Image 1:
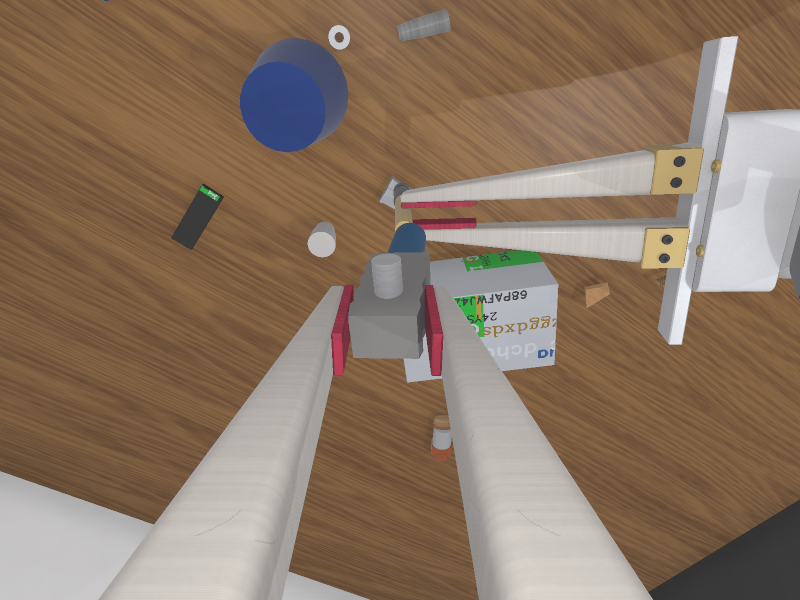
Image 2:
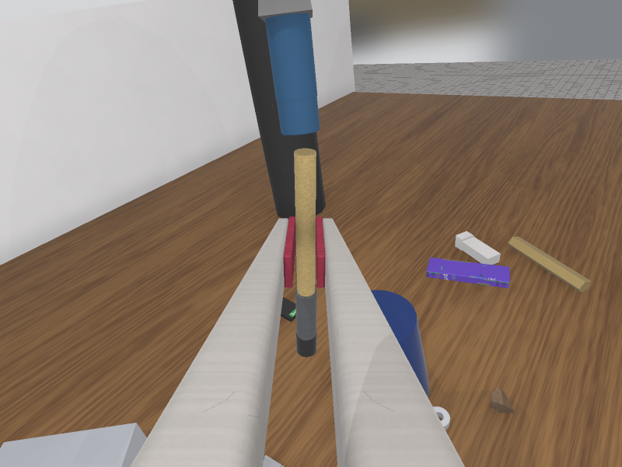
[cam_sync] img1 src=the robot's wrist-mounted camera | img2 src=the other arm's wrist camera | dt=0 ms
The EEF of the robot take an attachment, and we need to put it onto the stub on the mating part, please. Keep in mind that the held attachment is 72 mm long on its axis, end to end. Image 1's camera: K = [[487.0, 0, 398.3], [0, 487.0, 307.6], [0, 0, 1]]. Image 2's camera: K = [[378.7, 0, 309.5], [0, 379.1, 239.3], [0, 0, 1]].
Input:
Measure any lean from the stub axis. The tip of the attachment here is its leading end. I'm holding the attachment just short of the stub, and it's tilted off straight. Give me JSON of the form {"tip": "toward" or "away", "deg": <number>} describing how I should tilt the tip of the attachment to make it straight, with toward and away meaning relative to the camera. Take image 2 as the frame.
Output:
{"tip": "away", "deg": 7.5}
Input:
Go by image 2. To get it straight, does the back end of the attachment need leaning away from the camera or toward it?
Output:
Toward the camera
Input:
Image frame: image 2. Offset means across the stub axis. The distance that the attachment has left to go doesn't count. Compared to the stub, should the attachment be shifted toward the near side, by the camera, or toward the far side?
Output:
Toward the far side, 2 mm.
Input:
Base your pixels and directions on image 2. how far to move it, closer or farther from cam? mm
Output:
farther, 2 mm
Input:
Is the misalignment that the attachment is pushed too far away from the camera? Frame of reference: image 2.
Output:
No
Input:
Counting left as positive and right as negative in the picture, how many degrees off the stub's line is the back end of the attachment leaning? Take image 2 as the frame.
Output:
6.0°
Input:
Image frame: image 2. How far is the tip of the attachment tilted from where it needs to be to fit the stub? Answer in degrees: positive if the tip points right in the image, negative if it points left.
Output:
+6.0°
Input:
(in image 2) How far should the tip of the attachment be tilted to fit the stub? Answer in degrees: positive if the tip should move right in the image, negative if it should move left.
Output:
-6.0°
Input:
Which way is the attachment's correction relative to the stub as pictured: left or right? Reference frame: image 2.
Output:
Right
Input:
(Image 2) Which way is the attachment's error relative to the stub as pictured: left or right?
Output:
Left
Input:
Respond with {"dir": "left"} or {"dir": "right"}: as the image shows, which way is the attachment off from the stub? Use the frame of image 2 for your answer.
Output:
{"dir": "left"}
